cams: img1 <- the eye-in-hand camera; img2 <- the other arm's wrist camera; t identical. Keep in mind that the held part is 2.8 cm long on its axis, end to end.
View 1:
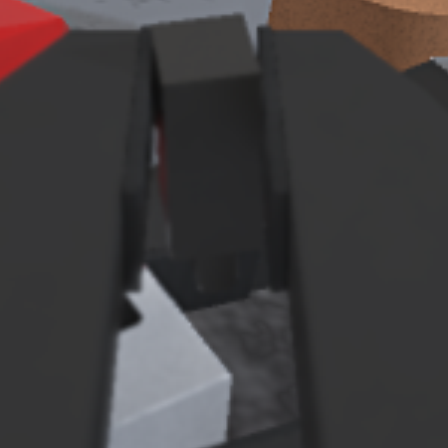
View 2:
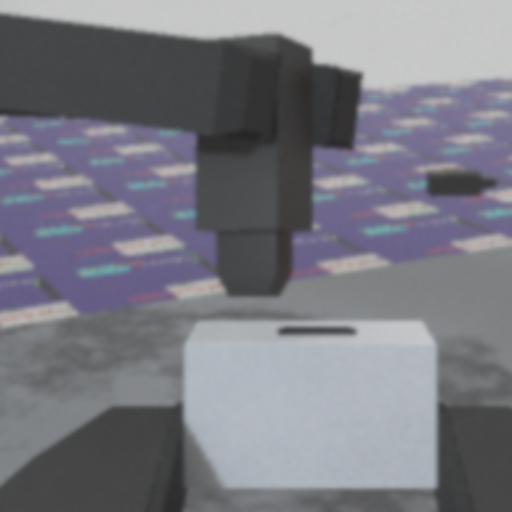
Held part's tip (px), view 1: (212, 273)
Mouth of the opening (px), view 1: (100, 302)
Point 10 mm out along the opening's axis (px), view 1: (105, 225)
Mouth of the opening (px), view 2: (317, 331)
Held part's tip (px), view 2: (254, 296)
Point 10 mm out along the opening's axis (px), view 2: (317, 246)
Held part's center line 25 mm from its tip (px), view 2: (255, 74)
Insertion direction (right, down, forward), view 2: [0.00, 1.00, 0.00]
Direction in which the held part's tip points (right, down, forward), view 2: [0.00, 0.99, -0.13]
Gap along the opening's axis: 5.5 mm
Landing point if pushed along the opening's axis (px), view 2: (254, 346)
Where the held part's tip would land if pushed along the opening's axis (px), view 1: (209, 315)

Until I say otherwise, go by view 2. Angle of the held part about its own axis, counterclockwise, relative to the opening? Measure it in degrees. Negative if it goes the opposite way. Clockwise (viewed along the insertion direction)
-23

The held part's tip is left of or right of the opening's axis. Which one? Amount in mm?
Left, 7.2 mm

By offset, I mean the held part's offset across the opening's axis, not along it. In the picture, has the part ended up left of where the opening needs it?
Yes

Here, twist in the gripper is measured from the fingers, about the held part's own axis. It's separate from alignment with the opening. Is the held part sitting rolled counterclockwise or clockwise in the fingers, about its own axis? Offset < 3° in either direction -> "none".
Counterclockwise

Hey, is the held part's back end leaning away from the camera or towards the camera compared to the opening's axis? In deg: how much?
Away, 7°

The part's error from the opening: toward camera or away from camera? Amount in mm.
Toward camera, 9.2 mm.

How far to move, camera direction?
9.2 mm away from the camera.
